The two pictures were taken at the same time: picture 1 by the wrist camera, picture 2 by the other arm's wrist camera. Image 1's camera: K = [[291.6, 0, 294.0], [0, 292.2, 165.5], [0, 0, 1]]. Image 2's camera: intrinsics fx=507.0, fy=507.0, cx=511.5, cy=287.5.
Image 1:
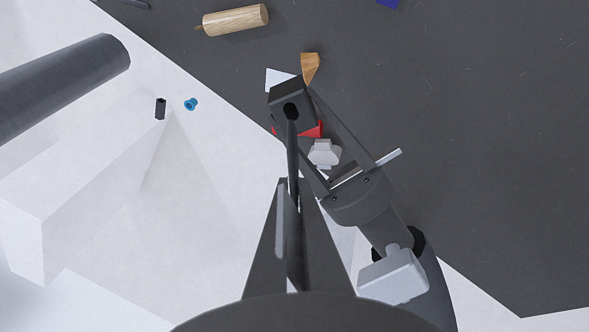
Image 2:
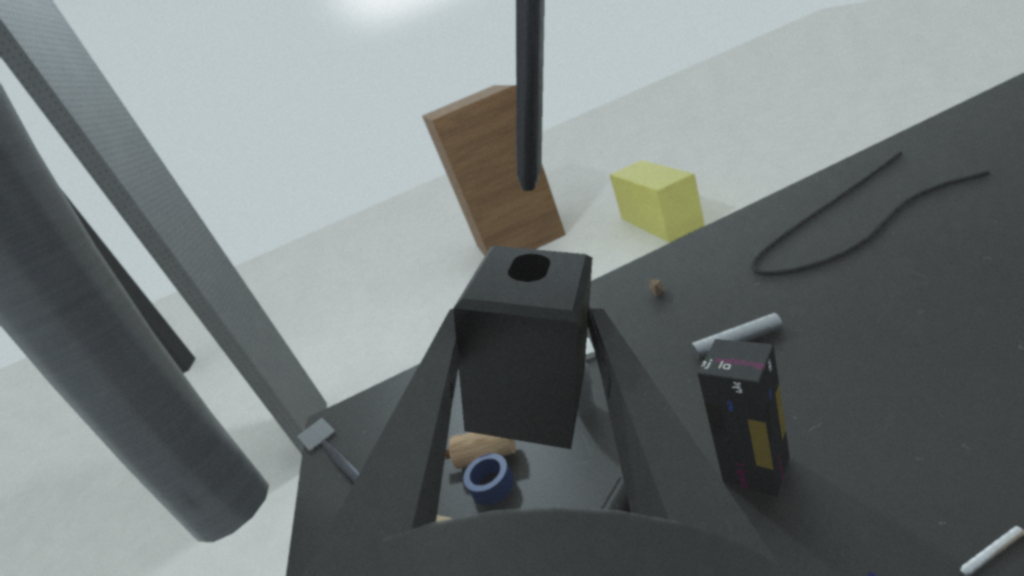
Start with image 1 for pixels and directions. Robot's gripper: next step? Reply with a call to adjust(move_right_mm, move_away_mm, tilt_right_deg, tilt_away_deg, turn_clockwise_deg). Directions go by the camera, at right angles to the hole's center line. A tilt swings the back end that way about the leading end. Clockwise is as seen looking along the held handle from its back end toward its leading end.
adjust(-0.1, -0.3, 0, 1, 0)

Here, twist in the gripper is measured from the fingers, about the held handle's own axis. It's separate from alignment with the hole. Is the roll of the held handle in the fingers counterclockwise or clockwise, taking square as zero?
Counterclockwise
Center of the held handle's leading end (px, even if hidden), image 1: (291, 123)
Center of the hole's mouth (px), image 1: (291, 111)
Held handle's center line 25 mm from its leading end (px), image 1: (292, 139)
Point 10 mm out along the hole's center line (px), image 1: (291, 116)
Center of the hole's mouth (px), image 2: (529, 267)
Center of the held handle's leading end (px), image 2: (529, 186)
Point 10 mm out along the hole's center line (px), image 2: (529, 233)
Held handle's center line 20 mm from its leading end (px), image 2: (529, 102)
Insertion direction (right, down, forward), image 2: [0.02, 0.86, 0.51]
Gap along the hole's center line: 22.8 mm
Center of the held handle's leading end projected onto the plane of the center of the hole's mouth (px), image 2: (529, 267)
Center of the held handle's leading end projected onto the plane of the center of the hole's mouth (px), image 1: (291, 112)
